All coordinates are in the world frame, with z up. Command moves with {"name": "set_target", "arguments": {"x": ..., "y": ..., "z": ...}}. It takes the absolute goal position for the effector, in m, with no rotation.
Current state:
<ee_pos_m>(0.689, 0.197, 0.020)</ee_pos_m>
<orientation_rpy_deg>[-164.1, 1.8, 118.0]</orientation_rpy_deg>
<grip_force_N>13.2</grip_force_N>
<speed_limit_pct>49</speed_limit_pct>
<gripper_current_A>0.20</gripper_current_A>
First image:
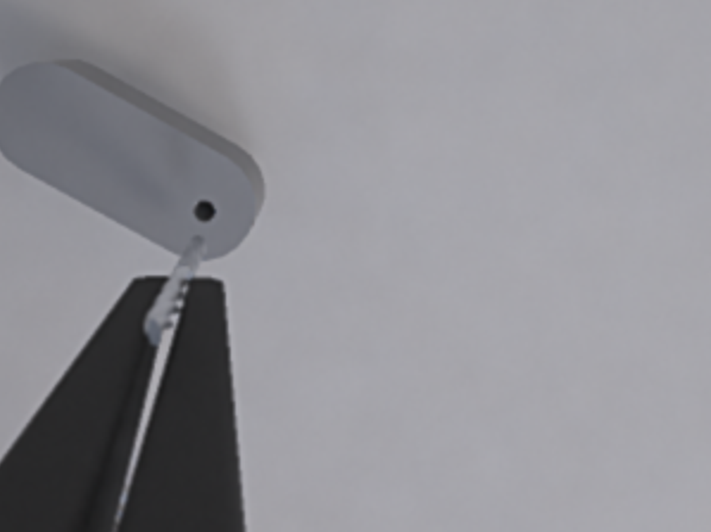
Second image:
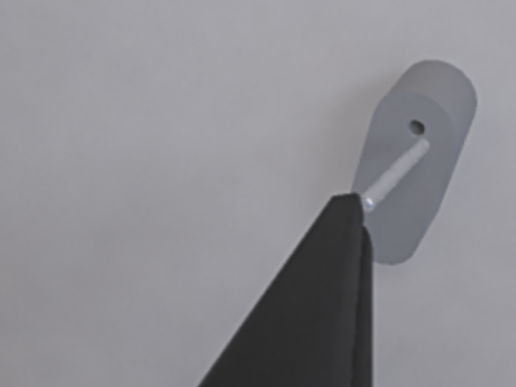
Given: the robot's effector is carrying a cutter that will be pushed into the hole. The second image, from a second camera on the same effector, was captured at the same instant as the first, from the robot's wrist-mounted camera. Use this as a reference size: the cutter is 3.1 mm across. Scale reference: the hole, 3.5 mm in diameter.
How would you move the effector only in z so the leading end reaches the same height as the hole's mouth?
{"name": "set_target", "arguments": {"x": 0.689, "y": 0.197, "z": 0.012}}
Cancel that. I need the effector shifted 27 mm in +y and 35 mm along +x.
{"name": "set_target", "arguments": {"x": 0.724, "y": 0.224, "z": 0.020}}
